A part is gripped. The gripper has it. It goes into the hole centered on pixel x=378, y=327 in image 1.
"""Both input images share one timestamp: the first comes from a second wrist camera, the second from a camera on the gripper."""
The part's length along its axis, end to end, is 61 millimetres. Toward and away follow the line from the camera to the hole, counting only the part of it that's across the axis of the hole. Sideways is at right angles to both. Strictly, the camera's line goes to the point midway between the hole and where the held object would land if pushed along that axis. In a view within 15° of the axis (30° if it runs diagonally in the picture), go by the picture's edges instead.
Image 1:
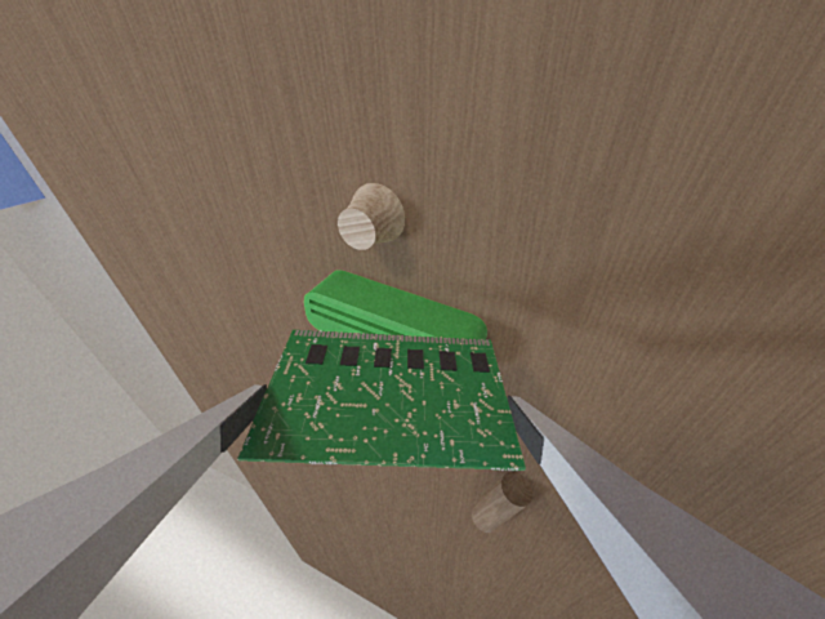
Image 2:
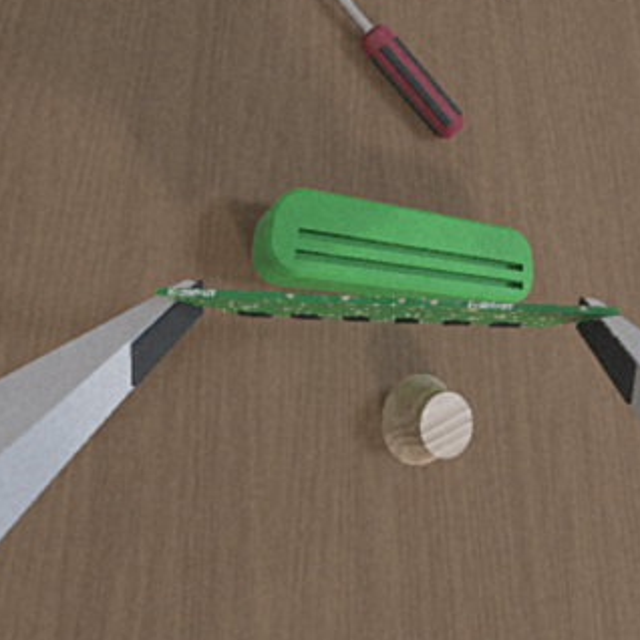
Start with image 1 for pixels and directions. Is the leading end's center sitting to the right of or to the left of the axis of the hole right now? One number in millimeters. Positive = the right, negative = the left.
+8.6
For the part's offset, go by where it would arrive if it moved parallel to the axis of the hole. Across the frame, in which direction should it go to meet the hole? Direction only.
left
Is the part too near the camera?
Yes
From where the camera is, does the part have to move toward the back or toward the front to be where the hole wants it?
back
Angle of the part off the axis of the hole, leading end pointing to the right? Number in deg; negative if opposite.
-21
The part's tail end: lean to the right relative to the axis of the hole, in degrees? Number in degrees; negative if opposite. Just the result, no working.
+21
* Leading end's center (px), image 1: [393, 335]
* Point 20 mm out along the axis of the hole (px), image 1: [360, 350]
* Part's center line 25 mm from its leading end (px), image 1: [390, 377]
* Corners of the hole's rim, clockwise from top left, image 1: [309, 299], [457, 354], [455, 358], [310, 303]
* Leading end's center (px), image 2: [393, 318]
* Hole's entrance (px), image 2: [420, 271]
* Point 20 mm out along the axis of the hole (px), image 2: [446, 263]
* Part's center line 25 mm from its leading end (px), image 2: [393, 313]
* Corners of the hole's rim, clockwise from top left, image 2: [297, 249], [522, 281], [522, 289], [295, 259]
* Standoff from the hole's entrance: 20.4 mm
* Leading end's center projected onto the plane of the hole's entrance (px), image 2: [370, 322]
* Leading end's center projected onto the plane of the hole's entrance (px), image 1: [410, 311]
